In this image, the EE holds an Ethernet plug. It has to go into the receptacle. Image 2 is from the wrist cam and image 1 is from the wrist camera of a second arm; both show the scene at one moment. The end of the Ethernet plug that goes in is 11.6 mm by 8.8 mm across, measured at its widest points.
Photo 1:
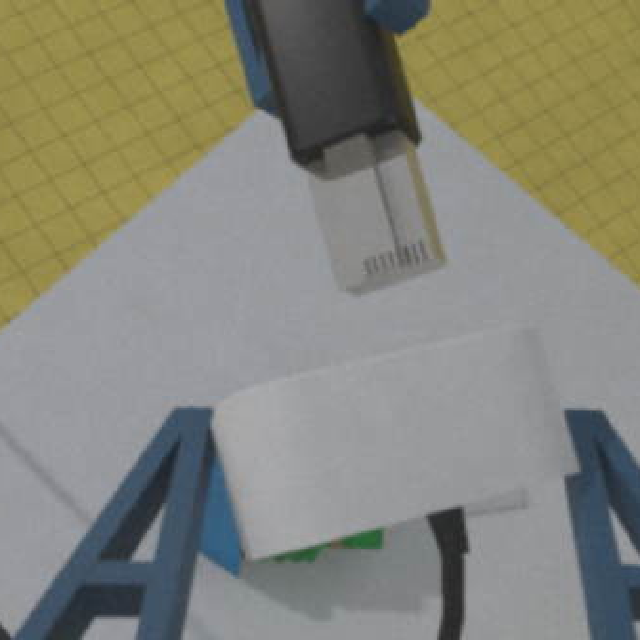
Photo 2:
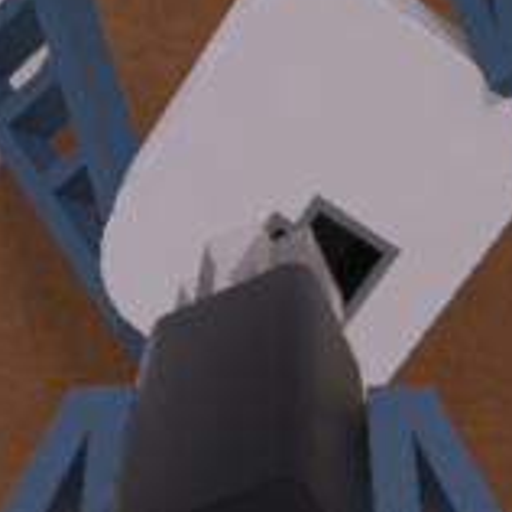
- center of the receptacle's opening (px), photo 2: (313, 286)
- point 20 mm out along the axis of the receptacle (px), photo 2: (314, 369)
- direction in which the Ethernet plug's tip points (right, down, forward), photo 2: [0.02, -0.43, 0.90]
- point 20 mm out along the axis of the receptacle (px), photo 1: (363, 214)
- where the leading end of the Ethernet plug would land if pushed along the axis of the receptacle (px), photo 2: (263, 250)
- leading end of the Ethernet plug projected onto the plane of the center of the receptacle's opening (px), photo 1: (417, 365)
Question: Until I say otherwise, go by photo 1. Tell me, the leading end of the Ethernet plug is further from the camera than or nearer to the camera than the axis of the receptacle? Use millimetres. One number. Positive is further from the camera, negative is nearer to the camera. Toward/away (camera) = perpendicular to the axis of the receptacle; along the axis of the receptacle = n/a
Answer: -5.4
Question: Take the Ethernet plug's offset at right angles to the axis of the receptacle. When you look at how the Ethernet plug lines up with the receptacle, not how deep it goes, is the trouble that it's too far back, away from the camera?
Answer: No
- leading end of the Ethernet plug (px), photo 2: (260, 288)
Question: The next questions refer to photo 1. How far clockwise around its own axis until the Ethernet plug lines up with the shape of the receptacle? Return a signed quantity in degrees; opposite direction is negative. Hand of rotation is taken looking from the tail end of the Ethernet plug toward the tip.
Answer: -32
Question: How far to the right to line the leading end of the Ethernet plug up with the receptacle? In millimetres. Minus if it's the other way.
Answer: -1.4
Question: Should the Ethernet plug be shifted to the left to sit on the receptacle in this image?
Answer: Yes
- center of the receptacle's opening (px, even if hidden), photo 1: (407, 374)
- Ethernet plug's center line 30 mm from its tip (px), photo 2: (249, 436)
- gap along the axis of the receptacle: 10.3 mm
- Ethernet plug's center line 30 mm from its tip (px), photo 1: (325, 30)
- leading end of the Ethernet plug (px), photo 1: (393, 278)
